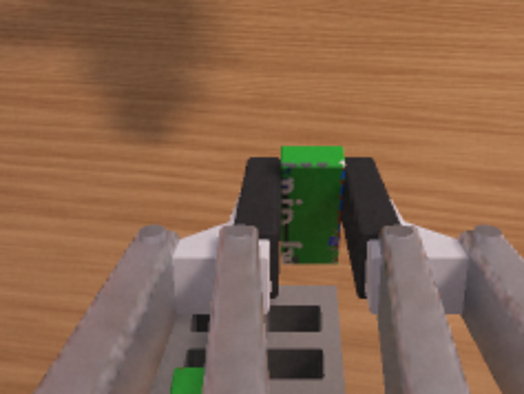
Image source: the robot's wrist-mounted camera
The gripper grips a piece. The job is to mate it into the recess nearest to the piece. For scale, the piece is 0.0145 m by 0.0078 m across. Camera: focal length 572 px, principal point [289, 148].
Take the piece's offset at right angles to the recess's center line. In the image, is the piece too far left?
No
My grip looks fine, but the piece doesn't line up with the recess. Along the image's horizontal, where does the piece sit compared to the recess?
To the right of it.
